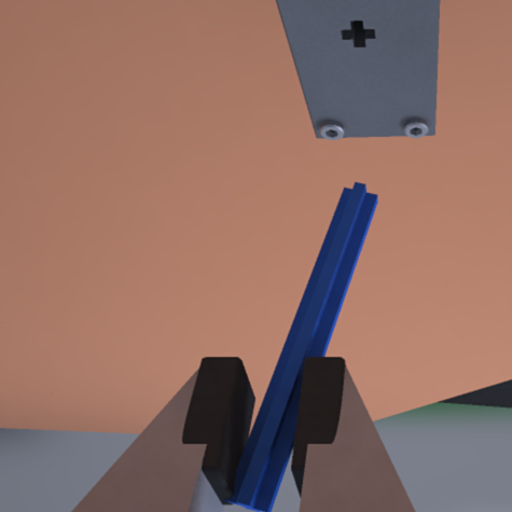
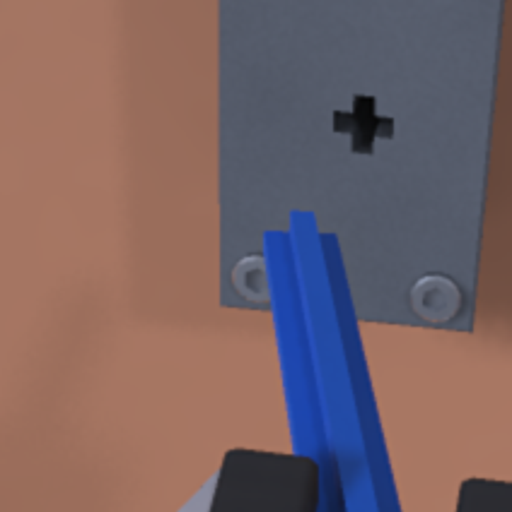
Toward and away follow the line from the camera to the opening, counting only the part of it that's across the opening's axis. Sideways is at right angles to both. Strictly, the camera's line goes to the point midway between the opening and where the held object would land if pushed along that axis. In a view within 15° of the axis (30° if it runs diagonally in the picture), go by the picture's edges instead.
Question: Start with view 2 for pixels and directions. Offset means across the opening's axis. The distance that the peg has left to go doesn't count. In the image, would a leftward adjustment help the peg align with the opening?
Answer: No
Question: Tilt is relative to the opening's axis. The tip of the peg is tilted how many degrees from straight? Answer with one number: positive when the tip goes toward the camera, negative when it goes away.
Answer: +4°
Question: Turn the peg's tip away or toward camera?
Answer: away
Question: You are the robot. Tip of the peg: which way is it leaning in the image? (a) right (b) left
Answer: b
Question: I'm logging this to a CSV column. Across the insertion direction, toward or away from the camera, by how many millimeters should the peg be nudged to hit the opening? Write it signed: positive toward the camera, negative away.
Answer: 1.7
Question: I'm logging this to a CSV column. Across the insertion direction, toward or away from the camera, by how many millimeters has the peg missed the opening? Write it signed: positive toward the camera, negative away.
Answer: -1.7
